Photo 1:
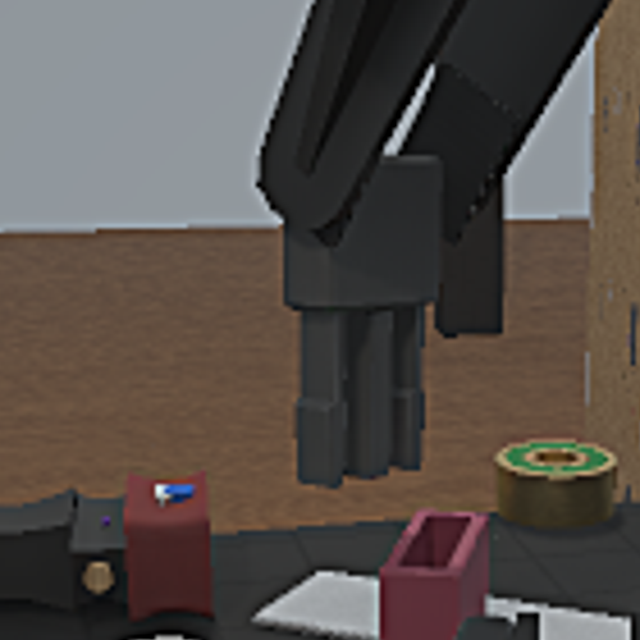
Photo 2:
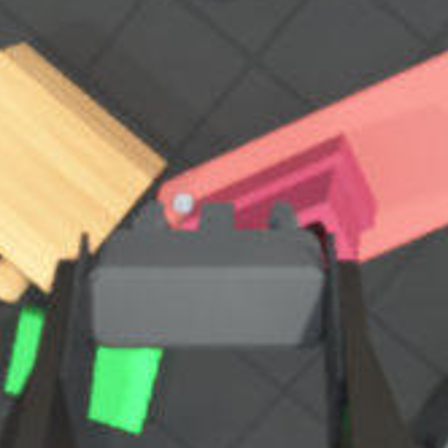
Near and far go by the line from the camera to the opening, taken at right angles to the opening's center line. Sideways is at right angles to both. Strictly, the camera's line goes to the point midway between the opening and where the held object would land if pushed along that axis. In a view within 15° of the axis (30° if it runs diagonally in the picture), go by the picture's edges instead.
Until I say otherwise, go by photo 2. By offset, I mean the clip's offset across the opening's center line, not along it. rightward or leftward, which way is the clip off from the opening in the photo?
leftward
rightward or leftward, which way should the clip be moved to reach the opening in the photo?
rightward
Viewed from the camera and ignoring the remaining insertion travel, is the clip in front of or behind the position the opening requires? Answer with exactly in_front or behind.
in_front
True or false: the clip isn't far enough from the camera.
True
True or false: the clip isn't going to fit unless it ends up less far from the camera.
False
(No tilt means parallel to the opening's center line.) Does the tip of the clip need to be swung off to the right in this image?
Yes.
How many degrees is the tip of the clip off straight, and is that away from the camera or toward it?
5°, away from the camera
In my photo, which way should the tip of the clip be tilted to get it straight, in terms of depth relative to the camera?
Toward the camera
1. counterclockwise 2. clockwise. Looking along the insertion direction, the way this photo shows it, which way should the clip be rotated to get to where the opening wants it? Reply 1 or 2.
1
